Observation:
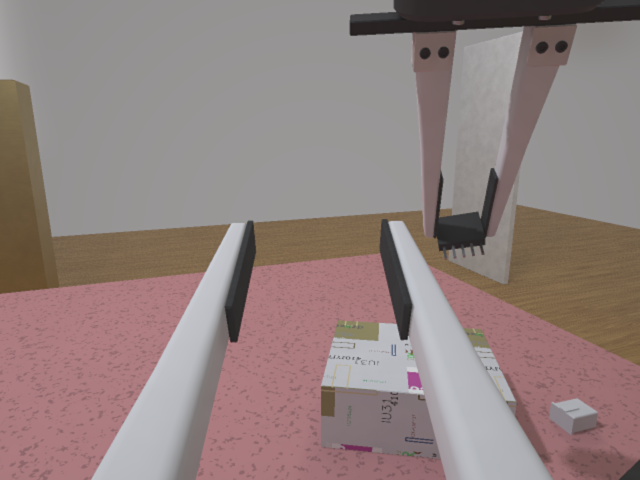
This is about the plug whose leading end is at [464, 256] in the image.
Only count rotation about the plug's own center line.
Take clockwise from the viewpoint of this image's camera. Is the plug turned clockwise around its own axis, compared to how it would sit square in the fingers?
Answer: No
